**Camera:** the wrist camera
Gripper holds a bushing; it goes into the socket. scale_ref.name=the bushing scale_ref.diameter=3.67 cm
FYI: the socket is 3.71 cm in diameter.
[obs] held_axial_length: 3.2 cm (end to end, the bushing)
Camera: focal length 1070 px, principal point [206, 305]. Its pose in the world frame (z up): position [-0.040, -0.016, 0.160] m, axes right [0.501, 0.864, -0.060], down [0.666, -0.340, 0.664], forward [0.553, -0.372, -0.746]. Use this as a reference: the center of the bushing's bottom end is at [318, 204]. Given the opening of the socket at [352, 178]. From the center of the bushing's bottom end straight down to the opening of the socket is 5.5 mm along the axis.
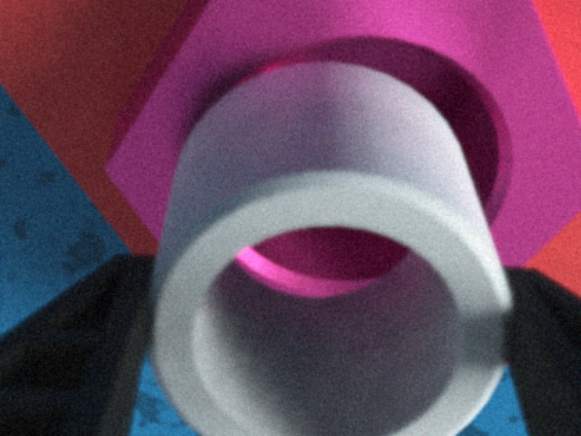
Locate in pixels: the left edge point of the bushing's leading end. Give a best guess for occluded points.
[173, 215]

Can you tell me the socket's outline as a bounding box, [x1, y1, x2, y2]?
[209, 47, 500, 287]

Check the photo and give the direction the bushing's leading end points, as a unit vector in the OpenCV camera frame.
[0.06, -0.52, 0.85]

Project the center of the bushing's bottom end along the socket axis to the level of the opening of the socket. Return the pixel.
[317, 179]

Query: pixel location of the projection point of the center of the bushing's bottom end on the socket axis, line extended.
[354, 203]

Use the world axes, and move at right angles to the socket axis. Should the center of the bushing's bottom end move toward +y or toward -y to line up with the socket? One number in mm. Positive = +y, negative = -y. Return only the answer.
4.0

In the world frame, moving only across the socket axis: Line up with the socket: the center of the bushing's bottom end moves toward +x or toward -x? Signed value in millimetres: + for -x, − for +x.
-1.9

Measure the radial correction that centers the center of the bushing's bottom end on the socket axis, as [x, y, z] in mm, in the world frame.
[1.9, 4.0, 0.0]

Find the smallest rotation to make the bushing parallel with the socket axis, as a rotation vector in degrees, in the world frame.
[5, 9, 0]

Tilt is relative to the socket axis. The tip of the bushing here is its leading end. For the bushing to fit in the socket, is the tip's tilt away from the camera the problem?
Yes

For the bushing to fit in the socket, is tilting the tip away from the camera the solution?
No
